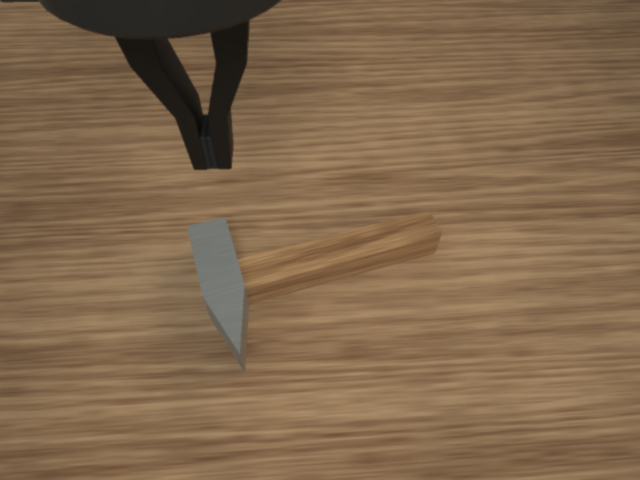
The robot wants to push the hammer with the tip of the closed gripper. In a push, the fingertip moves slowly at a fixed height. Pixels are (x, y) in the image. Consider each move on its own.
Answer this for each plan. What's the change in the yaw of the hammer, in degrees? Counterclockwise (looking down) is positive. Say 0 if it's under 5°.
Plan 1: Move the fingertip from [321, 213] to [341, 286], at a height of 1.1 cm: -30
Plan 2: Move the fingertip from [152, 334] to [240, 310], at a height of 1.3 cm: 30
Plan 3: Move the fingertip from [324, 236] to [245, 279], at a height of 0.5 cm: -16
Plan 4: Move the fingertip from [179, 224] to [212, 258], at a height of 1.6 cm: 0
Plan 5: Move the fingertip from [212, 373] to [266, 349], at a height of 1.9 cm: 20
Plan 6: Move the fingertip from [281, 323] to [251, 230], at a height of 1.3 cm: 61
